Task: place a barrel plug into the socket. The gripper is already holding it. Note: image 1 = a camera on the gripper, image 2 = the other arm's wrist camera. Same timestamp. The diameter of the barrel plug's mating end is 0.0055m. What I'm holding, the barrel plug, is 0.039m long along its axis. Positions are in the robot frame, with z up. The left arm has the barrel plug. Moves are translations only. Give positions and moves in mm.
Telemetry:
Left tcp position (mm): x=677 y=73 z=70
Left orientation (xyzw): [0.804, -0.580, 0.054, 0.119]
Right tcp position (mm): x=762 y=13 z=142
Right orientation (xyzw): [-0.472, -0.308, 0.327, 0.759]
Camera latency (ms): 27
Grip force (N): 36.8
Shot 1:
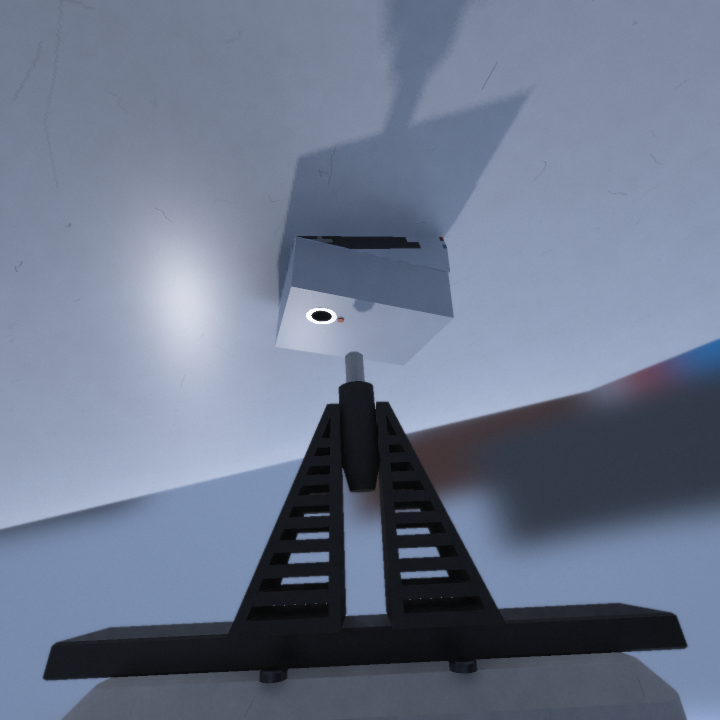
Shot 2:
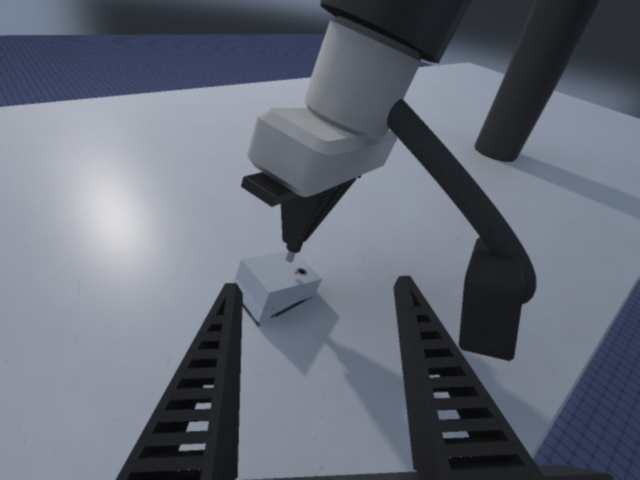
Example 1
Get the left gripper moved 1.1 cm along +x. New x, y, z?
x=688 y=73 z=70
